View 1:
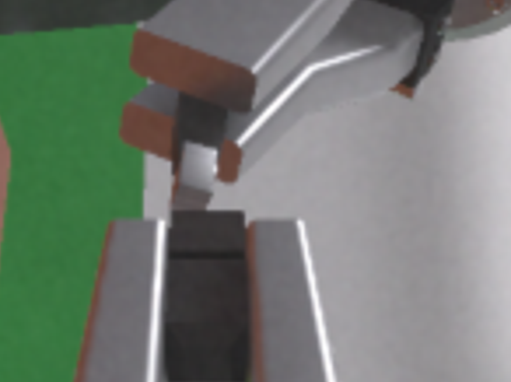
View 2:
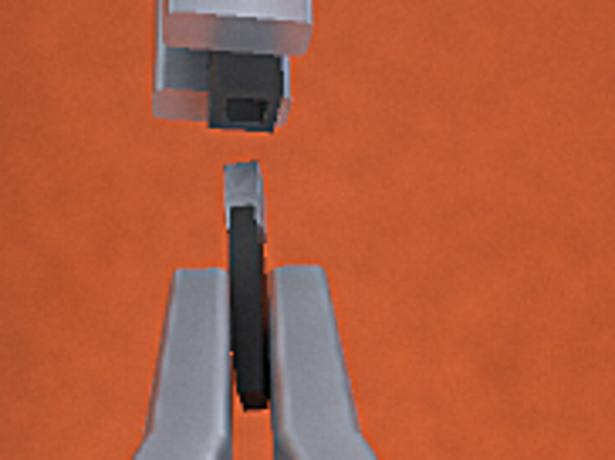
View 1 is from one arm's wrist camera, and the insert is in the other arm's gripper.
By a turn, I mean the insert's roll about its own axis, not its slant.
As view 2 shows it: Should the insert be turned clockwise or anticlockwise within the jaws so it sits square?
Clockwise
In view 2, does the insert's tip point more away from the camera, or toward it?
Away
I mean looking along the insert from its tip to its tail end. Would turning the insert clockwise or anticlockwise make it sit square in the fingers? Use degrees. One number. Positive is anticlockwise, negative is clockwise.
9
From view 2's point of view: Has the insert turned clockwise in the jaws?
No
